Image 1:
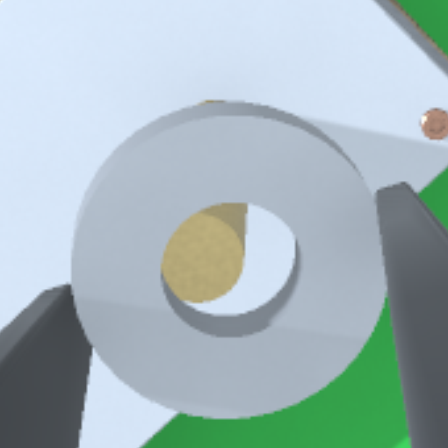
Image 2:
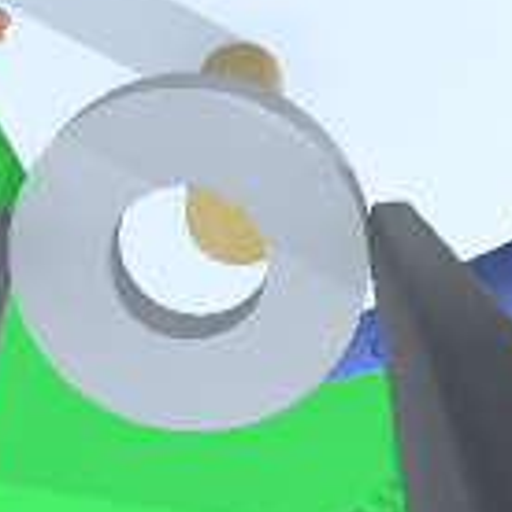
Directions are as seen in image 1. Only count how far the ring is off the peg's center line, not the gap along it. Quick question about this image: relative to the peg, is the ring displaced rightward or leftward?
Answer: It's displaced rightward.
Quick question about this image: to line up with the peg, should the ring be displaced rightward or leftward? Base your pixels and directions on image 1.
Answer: It should be displaced leftward.
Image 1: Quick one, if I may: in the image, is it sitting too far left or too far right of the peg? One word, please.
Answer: right
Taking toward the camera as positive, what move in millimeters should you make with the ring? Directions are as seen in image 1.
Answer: -2.5 mm
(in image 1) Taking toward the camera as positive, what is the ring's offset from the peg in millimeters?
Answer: 2.5 mm
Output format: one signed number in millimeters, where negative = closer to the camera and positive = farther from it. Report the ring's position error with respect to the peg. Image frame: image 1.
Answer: -2.5
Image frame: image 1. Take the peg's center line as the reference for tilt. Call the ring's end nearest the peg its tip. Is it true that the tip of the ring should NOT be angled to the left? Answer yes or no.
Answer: yes
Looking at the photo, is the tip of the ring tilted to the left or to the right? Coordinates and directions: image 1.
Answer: To the left.
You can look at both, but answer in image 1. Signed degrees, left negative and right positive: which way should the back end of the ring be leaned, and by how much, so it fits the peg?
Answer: -6°
